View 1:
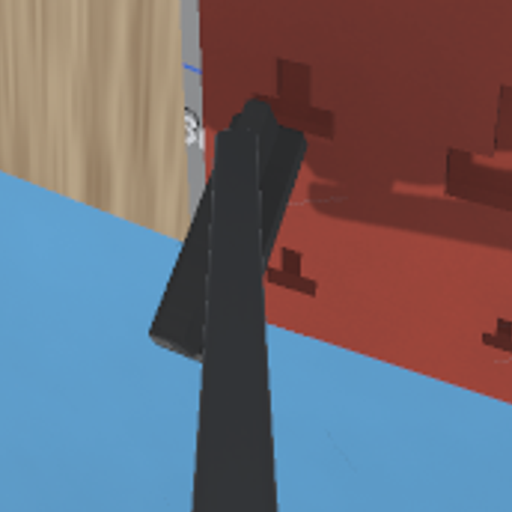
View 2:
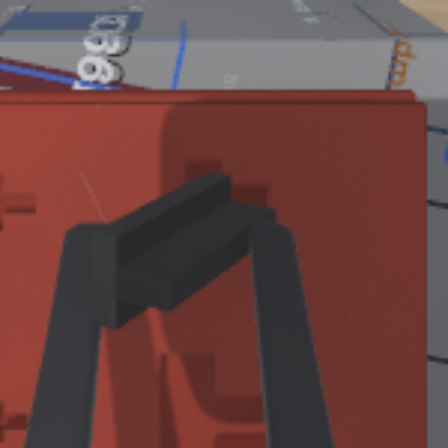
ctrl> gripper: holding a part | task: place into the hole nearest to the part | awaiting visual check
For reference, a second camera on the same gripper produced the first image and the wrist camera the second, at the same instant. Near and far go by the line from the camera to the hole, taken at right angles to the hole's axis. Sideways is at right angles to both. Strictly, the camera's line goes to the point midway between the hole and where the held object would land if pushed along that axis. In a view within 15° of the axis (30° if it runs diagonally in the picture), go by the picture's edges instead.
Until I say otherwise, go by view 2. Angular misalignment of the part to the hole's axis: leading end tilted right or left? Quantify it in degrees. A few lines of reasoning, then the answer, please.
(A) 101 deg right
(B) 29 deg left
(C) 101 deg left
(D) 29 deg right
Leading end at (243, 213)
30 mm back along its center line: (129, 287)
If it were straight, that would be at (261, 314)
The difference has a component of 128.7 px left
At about 8.91 px/mm, that's 128.7 / 8.91 = 14.4 mm
Its rear end leans asin(14.4 / 30) = 29° that way, so its leading end points right
Final answer: D
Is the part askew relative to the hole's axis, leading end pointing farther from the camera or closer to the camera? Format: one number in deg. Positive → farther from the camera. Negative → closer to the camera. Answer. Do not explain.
+8
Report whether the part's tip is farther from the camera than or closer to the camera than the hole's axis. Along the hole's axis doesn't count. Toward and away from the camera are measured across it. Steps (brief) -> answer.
View 2: leading end at (243, 213), hole at (226, 203)
View 1: leading end at (267, 115), hole at (291, 98)
Let g be the gap along the axis, d the offset away from view 2's camera, and s the offset to the right in view 2
s ≈ 2.2 mm
In view 2 it looks 1.7 mm out along the axis: 0.34 g + 0.94 d - 0.02 s = 1.7
In view 1 it looks 3.6 mm out along the axis: 0.66 g - 0.4 d - 0.63 s = 3.6
Solving: g = 7.1 mm, d = -0.7 mm
Final answer: Closer
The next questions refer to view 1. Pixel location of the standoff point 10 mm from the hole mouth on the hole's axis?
(266, 142)
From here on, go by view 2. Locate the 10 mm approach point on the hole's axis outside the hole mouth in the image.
(230, 229)
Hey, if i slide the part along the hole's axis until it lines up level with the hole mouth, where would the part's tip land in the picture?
(240, 196)
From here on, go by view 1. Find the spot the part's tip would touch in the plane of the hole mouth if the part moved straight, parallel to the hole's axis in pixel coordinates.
(284, 85)
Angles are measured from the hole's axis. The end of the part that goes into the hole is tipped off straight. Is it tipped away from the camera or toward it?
toward
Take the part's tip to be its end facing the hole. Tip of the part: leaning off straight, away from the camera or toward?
Toward
